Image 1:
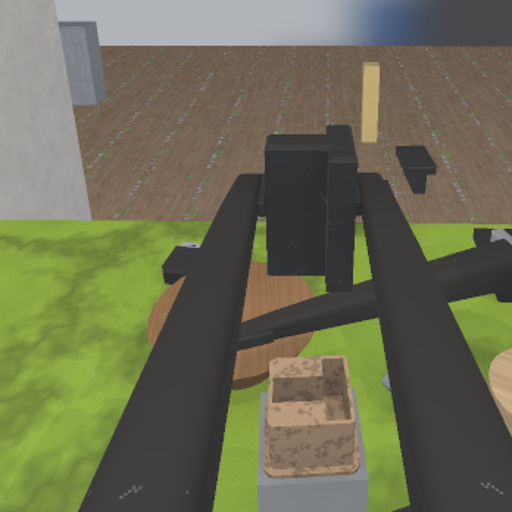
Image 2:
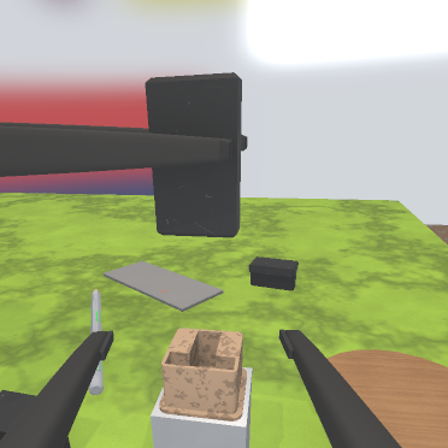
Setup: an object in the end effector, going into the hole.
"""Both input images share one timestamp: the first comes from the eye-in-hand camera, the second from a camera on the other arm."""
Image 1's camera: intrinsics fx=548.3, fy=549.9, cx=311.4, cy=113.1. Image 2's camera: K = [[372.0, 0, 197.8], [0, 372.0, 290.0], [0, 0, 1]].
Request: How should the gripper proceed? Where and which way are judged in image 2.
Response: Turn the object 3° counterclockwise, as seen from its upper end. Move the object 0.001 m left. Then guide it straight in.
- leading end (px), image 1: [308, 268]
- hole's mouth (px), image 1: [309, 388]
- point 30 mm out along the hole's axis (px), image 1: [309, 312]
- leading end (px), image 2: [204, 227]
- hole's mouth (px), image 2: [204, 347]
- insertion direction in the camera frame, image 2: [0.03, 0.91, 0.41]
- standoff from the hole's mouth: 0.045 m
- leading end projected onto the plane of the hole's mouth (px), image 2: [207, 347]
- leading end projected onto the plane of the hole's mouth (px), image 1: [309, 385]
